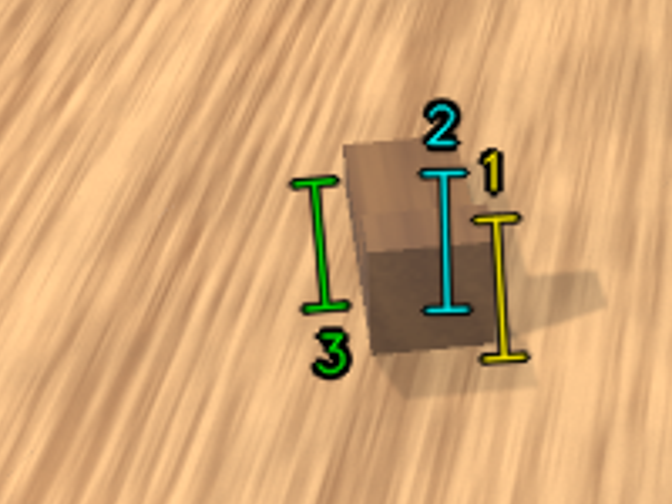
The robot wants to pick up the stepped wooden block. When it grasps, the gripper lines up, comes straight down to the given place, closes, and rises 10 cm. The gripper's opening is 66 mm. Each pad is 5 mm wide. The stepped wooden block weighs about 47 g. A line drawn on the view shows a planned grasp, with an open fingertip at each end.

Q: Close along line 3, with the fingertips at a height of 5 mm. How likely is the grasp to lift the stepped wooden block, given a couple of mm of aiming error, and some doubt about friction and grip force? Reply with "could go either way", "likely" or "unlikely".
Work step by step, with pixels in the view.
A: Open fingertips: [314, 182] and [325, 307]
Way in: clear.
Between the pads: nothing. They close 8 mm to the side of it.
Answer: unlikely
